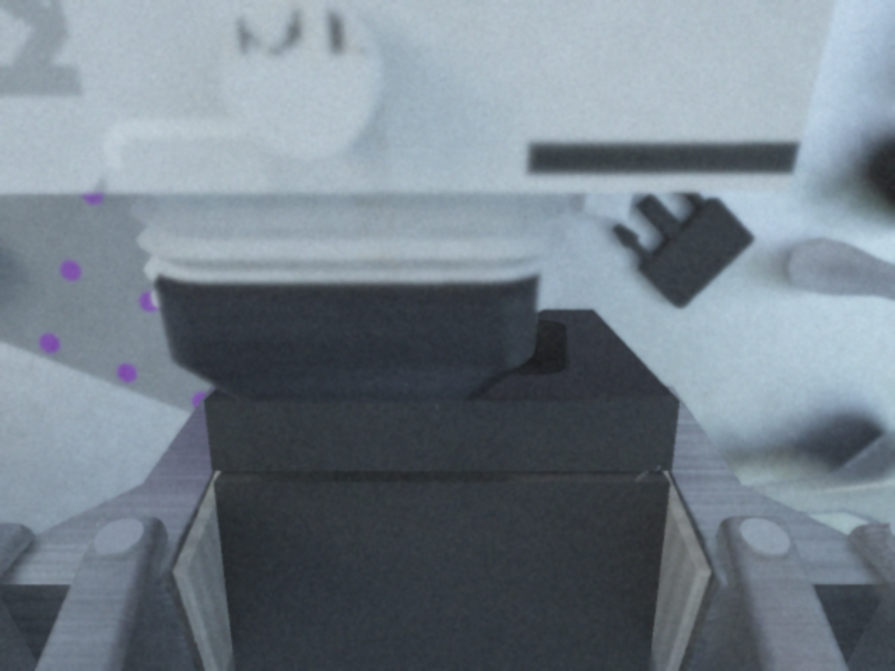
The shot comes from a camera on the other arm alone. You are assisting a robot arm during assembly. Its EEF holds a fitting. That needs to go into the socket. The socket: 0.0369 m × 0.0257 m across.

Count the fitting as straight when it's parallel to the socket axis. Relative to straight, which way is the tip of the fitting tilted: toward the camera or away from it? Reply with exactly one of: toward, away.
away
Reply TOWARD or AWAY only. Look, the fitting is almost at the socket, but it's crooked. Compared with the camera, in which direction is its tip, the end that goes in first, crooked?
AWAY
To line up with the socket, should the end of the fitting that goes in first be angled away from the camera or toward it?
toward
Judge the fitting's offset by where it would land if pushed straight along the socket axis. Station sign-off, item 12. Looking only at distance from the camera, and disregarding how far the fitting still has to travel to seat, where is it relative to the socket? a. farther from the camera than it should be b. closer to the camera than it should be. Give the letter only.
b
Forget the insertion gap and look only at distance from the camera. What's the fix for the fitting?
Move it away from the camera.
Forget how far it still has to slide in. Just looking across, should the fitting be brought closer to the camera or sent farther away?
farther away
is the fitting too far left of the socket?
yes
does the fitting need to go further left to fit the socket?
no
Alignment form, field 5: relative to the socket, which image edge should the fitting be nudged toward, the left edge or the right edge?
Right edge
